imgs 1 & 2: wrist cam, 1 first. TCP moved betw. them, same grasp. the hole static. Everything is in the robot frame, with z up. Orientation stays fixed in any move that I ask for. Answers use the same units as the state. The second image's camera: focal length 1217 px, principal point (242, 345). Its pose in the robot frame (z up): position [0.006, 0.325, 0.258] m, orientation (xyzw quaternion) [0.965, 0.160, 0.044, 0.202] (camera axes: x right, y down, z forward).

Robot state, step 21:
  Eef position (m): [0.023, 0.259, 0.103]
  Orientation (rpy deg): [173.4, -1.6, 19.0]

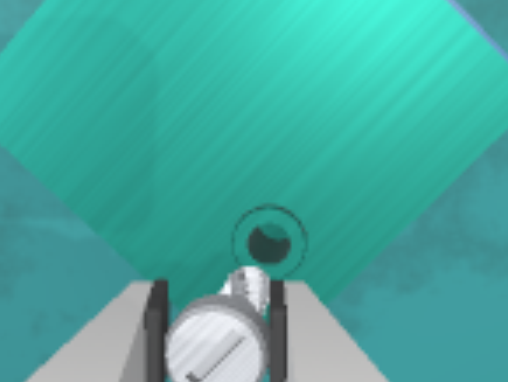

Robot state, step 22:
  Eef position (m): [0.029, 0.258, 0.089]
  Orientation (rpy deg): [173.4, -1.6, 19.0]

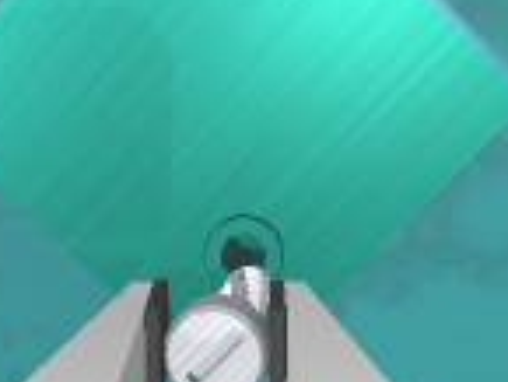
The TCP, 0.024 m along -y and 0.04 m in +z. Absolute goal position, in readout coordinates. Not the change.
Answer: [0.029, 0.234, 0.129]
